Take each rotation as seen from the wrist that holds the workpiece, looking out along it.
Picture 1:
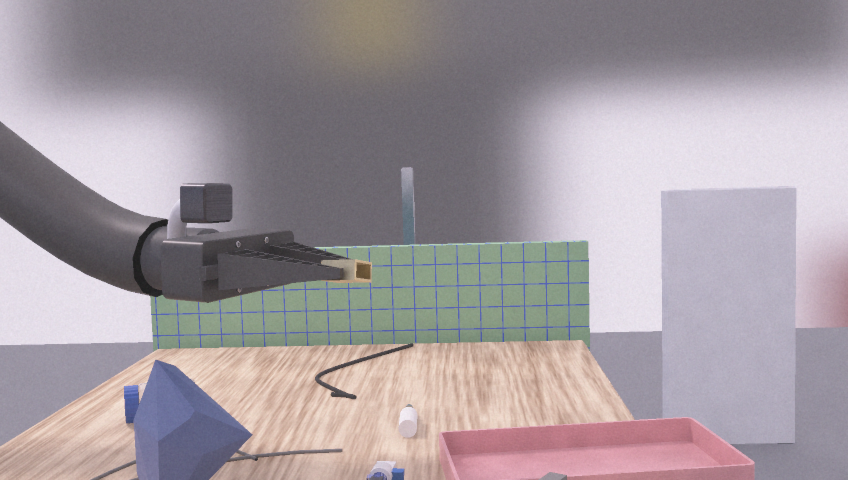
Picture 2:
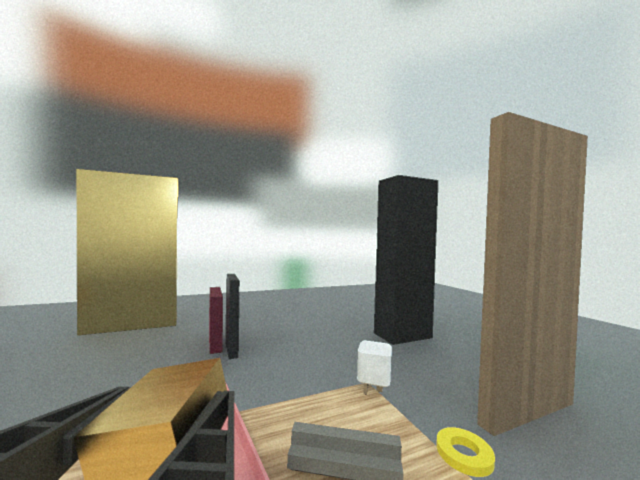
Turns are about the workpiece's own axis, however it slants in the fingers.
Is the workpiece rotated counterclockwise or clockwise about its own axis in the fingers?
counterclockwise

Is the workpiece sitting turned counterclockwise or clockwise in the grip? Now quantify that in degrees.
counterclockwise, 12 deg
